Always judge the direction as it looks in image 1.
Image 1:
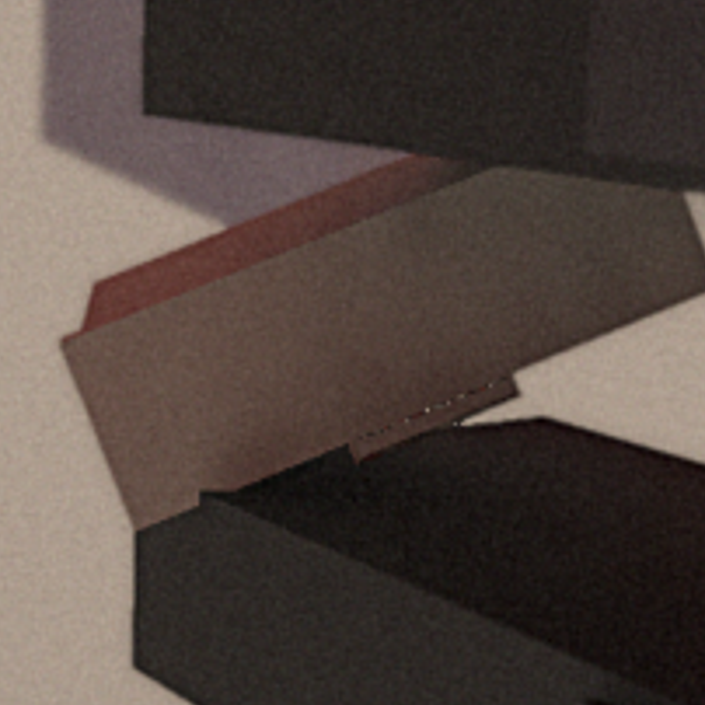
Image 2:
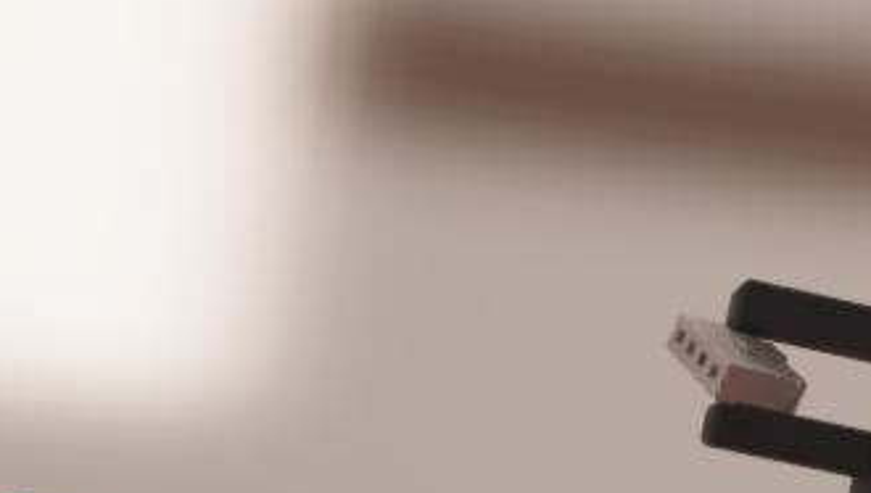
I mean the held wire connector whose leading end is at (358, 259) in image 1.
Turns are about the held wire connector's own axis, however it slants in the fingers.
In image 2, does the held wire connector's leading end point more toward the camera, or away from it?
toward
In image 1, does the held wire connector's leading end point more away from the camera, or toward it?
away
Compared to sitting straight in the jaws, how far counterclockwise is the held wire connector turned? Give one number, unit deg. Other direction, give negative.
22.5
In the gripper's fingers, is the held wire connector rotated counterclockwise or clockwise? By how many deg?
counterclockwise, 22.5 degrees
